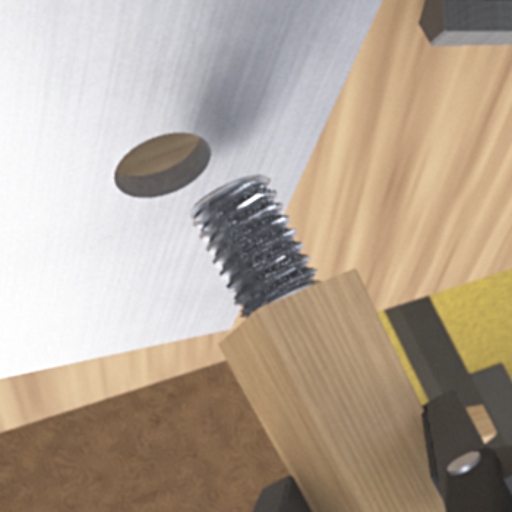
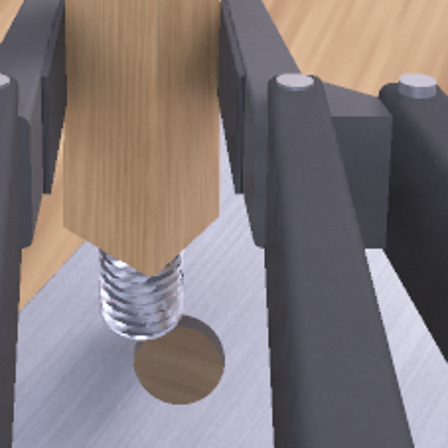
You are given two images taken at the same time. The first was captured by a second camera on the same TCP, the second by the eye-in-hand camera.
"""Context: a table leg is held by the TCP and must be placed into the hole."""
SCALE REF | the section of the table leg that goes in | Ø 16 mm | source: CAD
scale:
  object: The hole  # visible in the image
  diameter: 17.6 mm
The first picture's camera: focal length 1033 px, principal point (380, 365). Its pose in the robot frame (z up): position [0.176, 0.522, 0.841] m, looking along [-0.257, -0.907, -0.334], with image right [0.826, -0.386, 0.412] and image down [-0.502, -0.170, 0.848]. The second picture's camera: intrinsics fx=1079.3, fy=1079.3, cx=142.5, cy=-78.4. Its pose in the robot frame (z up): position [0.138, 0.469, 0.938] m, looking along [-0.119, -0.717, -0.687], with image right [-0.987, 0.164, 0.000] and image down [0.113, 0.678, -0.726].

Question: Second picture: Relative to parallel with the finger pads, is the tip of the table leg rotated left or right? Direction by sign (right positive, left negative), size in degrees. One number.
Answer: 0
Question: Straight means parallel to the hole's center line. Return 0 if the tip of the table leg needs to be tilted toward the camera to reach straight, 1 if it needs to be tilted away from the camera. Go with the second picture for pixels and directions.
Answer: 1
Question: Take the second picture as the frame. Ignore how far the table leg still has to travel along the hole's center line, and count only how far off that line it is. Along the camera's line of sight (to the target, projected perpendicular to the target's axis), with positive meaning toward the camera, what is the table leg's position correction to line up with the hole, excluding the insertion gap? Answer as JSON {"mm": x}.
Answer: {"mm": 5.6}
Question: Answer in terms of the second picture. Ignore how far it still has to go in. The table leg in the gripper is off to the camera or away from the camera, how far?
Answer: Away from the camera, 5.6 mm.
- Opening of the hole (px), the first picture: (163, 166)
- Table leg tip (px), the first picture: (228, 195)
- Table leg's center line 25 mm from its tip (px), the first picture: (293, 321)
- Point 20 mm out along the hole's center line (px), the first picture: (204, 260)
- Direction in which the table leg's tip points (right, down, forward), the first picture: [-0.46, -0.89, 0.04]
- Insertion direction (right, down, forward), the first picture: [-0.41, -0.85, 0.33]
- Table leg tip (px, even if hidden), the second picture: (141, 309)
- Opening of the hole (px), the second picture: (178, 358)
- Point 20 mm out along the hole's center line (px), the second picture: (181, 307)
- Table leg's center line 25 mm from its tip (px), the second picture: (141, 206)
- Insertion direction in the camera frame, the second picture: [0.00, 0.73, 0.69]
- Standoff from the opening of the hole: 7.7 mm
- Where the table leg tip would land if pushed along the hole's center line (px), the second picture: (141, 328)
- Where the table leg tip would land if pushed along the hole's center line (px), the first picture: (212, 160)
